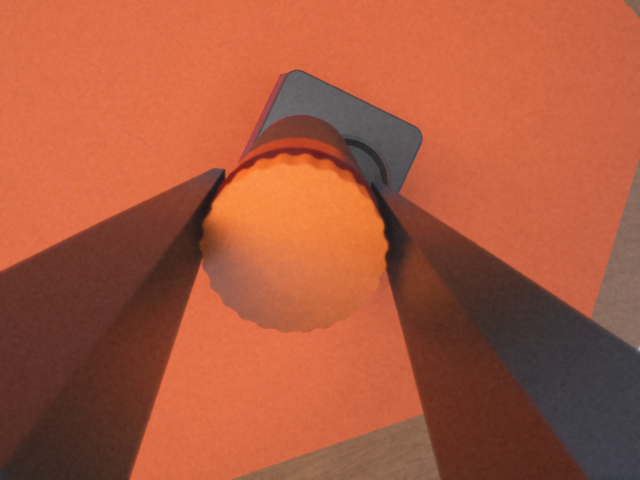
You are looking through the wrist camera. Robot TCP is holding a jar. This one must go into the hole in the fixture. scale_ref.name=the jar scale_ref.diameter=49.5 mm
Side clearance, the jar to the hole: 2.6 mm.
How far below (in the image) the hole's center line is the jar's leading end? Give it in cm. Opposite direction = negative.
0.10
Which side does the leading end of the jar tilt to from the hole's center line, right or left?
Right
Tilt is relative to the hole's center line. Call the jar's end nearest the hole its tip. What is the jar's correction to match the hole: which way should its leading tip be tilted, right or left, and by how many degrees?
Left, 1.6 degrees
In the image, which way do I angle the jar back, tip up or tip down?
Tip down
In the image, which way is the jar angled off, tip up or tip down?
Tip up
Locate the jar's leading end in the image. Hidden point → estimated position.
(301, 166)
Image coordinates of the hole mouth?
(345, 181)
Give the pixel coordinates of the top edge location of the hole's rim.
(345, 137)
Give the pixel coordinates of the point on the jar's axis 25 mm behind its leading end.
(300, 179)
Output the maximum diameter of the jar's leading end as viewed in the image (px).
92
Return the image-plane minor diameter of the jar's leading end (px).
90
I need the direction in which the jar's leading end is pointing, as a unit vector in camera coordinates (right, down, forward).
[-0.02, -0.39, 0.92]
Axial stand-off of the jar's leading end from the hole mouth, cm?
Can't tell exactly when looking along the axis: roughly 4.40 to 7.00 cm. A side view would settle it.
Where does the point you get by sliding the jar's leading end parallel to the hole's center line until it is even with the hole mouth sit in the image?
(301, 182)
